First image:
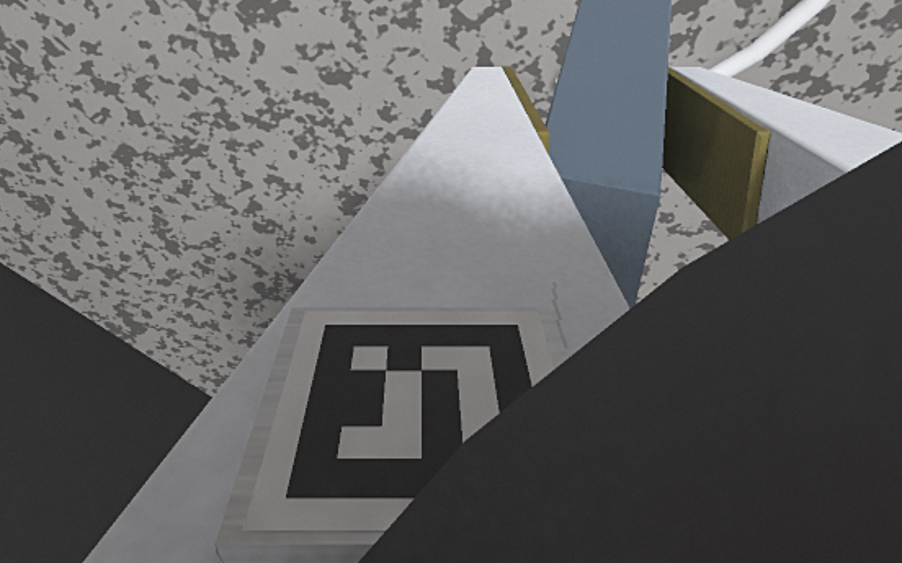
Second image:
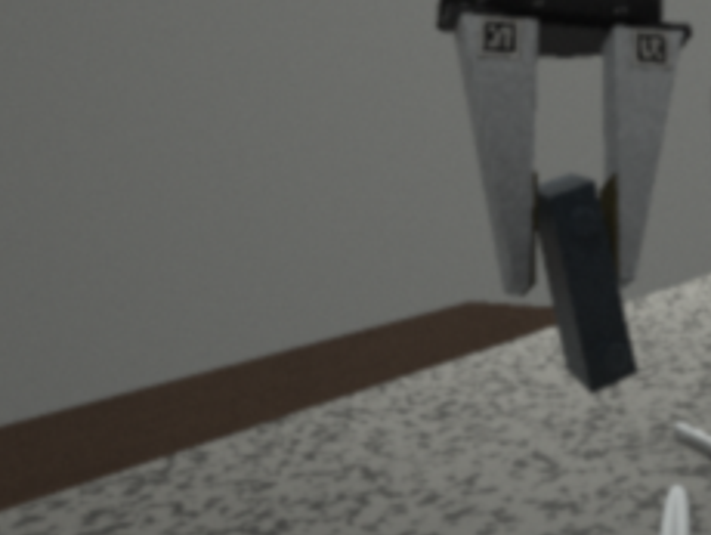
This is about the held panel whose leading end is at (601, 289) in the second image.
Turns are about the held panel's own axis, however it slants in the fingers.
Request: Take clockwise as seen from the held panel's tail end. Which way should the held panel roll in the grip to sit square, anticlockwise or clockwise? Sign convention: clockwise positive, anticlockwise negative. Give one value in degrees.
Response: -19
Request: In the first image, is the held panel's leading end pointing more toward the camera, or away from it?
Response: Away
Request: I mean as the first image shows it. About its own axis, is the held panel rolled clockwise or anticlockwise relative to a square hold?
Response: Clockwise
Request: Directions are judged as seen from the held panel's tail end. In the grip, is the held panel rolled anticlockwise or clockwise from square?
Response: Clockwise
